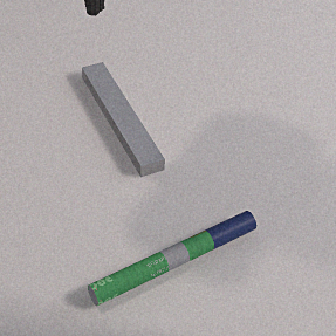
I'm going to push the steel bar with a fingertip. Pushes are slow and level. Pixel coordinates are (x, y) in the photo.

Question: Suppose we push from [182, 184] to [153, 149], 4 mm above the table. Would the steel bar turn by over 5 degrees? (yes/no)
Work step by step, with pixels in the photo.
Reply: In the photo, it goes mostly up.
The center of mass is at [120, 115].
The push's line passes through the center of mass.
Pushing up, through the center of mass, slides it with almost no turn.
Answer: no
